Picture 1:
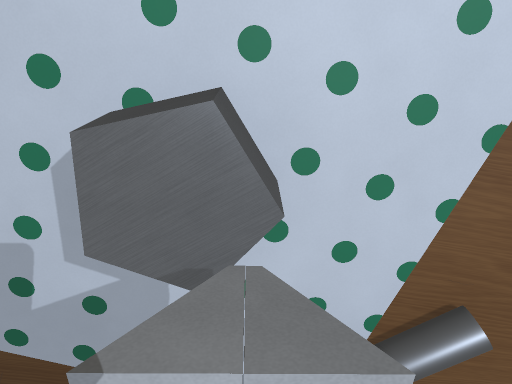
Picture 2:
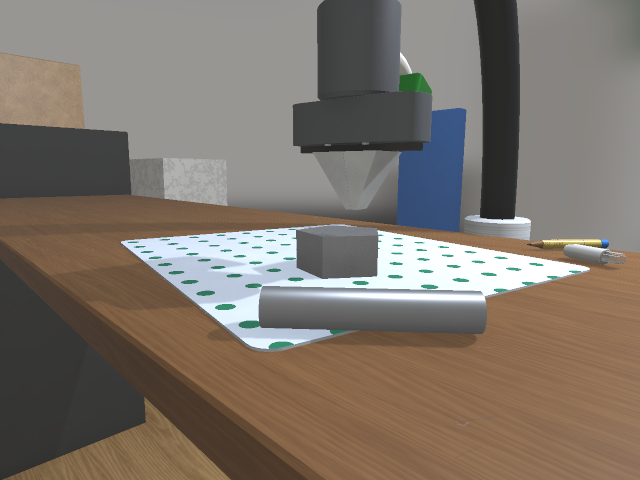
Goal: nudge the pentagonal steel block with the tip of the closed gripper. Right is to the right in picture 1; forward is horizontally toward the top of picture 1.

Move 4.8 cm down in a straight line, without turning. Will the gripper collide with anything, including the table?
Yes
